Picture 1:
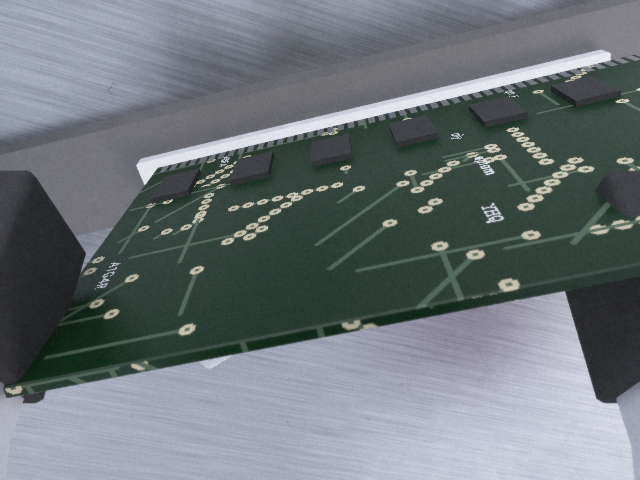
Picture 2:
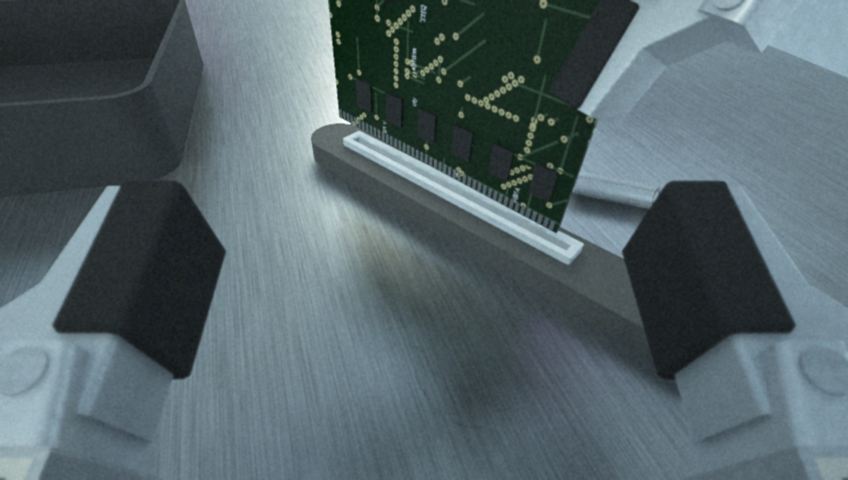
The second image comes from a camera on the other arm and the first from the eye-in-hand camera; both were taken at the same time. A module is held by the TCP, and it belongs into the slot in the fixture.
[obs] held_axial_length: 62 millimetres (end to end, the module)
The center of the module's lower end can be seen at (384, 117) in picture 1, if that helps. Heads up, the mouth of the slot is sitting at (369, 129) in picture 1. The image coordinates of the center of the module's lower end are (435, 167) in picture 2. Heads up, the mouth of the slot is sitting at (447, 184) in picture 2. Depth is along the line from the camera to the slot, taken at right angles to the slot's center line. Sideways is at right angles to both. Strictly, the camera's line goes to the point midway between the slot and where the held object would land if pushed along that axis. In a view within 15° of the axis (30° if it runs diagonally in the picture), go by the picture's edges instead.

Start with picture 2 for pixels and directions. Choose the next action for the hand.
Tilt the module's rear end 3 degrees further from the camera, pivoting on its leading end. Shift the module 5 mm to the right and 2 mm further from the camera. Then guide it straight in.
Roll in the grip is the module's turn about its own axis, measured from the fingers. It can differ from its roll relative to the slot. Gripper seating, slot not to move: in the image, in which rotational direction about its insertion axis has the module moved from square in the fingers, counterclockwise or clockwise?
Counterclockwise
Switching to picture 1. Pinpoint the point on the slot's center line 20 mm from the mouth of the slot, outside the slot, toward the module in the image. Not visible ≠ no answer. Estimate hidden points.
(384, 165)
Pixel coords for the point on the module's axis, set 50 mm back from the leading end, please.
(431, 241)
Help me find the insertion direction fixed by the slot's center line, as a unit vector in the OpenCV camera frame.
[-0.05, -0.50, 0.87]
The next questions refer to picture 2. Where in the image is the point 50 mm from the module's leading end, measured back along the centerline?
(447, 11)
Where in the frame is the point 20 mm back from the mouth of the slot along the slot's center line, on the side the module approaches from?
(452, 133)
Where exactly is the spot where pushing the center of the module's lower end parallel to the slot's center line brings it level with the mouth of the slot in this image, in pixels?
(433, 187)
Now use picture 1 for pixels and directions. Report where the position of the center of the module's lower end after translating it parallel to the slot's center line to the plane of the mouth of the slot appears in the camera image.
(378, 106)
